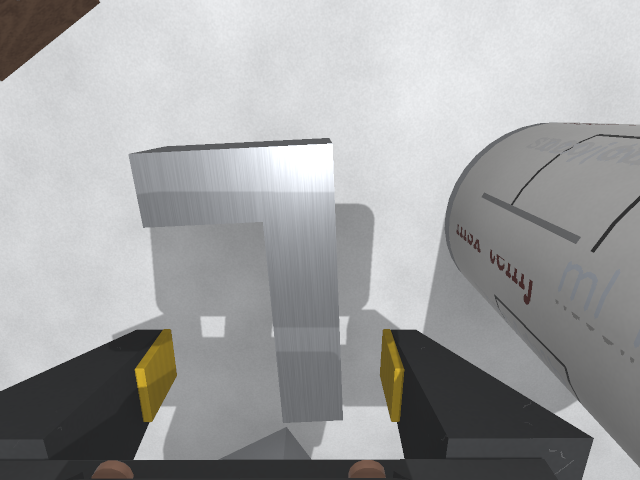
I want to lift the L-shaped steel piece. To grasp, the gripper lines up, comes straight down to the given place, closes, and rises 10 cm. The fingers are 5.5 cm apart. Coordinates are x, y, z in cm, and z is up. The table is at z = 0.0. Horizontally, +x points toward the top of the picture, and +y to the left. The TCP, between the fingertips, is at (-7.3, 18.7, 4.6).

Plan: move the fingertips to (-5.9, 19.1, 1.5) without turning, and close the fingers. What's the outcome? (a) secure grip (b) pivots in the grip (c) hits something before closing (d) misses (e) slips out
a

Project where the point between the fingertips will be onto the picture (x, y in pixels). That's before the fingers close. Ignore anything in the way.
(271, 259)
